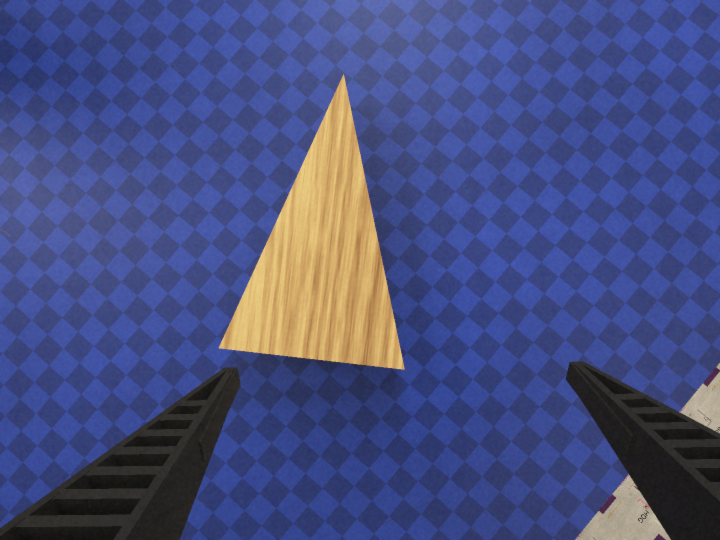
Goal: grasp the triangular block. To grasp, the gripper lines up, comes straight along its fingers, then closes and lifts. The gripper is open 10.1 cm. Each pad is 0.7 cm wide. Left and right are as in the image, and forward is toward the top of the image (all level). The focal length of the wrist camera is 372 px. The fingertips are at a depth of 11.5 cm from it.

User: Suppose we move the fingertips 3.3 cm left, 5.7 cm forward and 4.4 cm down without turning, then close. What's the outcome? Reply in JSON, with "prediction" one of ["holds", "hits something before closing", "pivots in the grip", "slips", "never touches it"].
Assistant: {"prediction": "holds"}

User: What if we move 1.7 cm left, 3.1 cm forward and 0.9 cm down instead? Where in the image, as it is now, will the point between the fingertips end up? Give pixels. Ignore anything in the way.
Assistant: (349, 273)

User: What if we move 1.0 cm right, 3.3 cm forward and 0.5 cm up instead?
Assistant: (437, 264)

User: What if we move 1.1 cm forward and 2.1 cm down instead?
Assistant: (396, 329)

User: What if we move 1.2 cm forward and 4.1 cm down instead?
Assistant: (392, 320)
